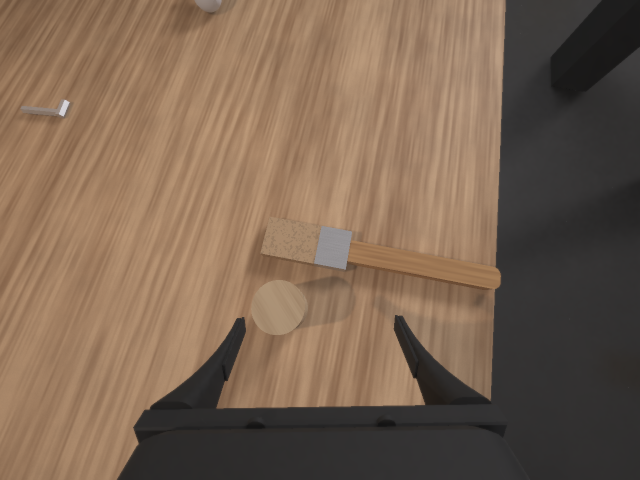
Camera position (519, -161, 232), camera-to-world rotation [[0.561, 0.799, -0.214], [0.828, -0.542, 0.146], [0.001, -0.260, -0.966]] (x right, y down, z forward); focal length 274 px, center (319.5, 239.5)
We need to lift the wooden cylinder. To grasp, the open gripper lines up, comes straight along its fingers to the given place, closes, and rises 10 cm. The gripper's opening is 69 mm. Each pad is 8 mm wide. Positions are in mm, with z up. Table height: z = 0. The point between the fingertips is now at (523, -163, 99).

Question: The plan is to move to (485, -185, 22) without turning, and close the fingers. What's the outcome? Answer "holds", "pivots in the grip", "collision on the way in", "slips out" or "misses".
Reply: holds

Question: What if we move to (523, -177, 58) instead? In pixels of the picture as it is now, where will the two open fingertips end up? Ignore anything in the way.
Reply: (244, 334) and (358, 333)

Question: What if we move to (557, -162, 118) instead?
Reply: (282, 404) and (468, 401)

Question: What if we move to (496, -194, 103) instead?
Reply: (155, 312) and (307, 310)

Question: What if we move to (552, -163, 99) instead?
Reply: (279, 382) and (436, 380)

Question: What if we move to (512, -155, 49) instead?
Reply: (269, 300) and (374, 298)

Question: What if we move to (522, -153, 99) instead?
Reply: (263, 309) and (409, 307)

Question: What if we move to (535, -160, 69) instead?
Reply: (275, 338) and (398, 337)

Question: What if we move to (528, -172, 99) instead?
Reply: (234, 345) and (386, 343)
